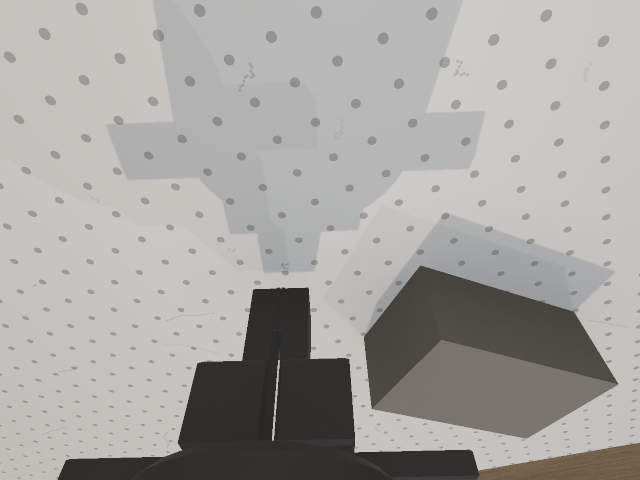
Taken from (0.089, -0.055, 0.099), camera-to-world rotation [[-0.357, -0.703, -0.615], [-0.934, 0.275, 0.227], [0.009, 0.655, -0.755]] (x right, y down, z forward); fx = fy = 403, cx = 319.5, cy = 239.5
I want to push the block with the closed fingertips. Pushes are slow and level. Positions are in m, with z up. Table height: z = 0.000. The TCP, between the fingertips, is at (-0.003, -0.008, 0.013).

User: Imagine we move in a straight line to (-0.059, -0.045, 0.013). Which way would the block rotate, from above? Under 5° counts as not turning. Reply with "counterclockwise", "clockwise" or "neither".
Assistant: counterclockwise
